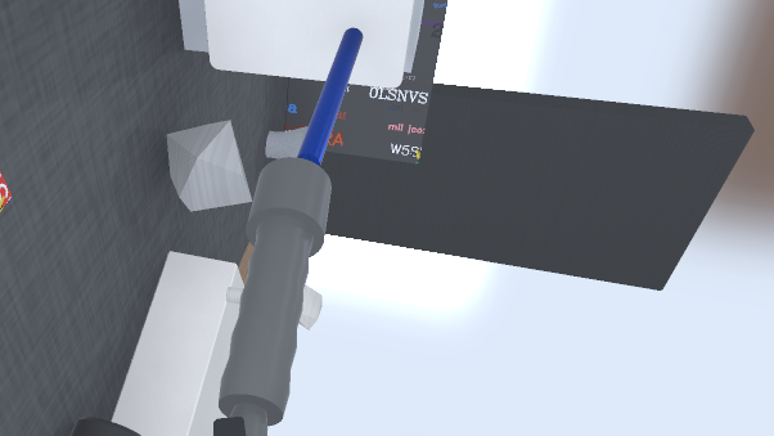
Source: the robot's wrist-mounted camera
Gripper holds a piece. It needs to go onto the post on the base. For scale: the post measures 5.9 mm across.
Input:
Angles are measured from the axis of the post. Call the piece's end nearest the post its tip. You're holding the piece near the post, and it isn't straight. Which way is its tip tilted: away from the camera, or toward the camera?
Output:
toward
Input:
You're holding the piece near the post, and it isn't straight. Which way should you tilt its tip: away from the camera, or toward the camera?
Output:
away
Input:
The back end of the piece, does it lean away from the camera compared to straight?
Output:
Yes
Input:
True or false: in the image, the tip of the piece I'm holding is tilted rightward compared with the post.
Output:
False
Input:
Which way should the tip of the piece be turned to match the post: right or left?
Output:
Right
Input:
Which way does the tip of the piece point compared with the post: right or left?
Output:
Left
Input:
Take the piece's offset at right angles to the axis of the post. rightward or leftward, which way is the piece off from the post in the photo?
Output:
leftward
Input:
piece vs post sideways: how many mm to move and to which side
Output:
1 mm, right
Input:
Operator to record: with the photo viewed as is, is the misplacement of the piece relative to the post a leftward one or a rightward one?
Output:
Leftward
